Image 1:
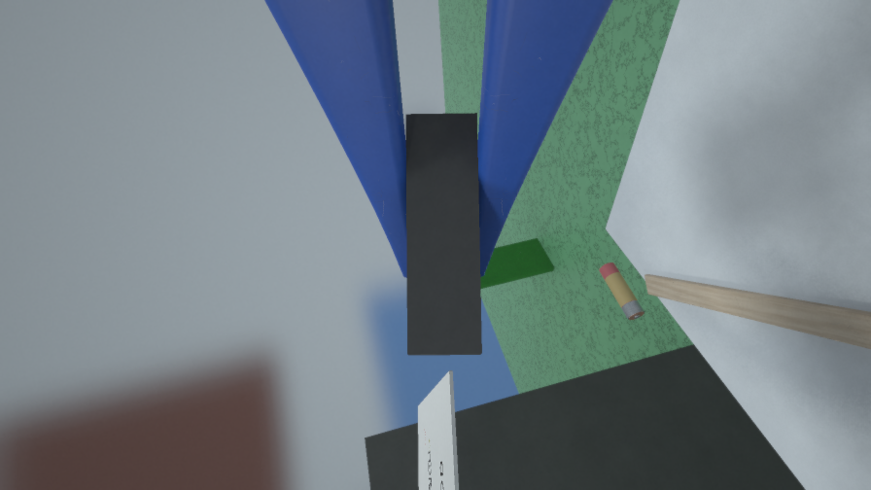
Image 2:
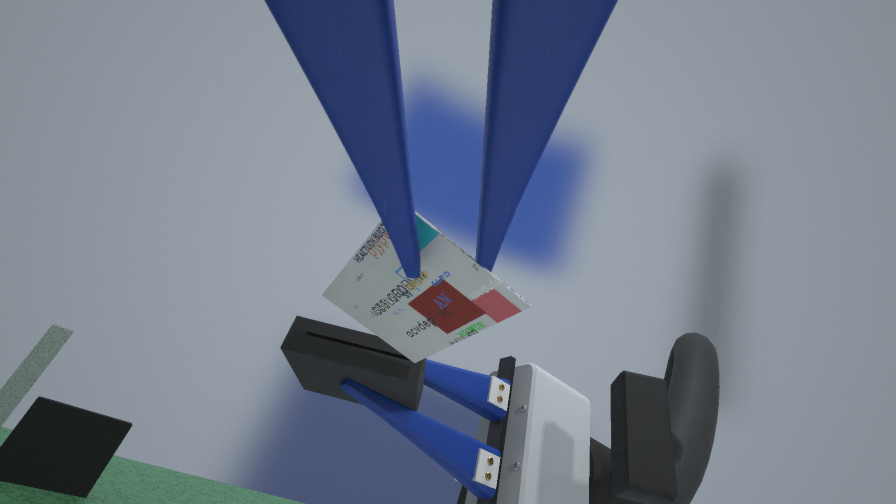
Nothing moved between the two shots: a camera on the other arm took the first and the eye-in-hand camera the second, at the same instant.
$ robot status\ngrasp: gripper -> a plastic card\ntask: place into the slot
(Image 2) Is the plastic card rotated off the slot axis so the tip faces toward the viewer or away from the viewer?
Away

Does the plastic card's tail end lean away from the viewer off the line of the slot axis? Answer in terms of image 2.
No

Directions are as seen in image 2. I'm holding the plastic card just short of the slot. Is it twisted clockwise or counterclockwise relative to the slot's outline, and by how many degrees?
Clockwise, 12 degrees.

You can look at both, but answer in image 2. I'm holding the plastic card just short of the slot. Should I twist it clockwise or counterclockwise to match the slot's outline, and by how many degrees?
Counterclockwise, 12 degrees.

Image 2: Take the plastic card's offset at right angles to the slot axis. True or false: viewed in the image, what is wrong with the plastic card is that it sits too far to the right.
True

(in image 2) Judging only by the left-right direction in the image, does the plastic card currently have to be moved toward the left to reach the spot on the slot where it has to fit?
Yes

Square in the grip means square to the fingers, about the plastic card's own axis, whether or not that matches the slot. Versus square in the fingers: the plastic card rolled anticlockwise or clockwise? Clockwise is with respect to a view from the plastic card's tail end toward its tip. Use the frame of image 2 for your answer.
Clockwise

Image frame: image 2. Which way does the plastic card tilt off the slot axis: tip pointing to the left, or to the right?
Left

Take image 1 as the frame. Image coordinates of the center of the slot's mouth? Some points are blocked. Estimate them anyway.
(440, 334)

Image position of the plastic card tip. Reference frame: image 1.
(432, 391)

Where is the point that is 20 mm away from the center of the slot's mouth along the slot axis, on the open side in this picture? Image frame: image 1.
(441, 398)

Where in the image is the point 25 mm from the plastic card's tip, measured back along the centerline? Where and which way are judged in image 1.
(434, 486)

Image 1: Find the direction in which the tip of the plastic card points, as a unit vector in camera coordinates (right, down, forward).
[-0.04, -0.86, 0.51]

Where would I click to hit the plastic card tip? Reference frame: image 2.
(369, 329)

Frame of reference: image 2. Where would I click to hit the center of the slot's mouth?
(359, 346)

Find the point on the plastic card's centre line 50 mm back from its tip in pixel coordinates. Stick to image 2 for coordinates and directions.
(416, 293)

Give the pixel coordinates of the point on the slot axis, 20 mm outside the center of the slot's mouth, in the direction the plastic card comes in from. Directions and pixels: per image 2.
(355, 327)

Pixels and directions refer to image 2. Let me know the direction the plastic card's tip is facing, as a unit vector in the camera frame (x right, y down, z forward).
[-0.50, 0.42, 0.75]

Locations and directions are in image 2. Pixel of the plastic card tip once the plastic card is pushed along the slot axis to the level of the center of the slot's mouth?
(371, 343)

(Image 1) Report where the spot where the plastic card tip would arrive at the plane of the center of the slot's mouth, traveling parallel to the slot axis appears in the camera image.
(431, 337)

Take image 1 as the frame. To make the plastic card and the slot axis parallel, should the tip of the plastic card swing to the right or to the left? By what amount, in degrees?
Right, 1 deg

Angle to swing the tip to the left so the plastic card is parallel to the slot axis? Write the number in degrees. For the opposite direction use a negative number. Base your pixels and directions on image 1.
-1

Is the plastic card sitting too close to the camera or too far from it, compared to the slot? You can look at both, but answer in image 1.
Too close

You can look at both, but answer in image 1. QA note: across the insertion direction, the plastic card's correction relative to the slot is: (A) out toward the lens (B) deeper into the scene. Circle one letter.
B
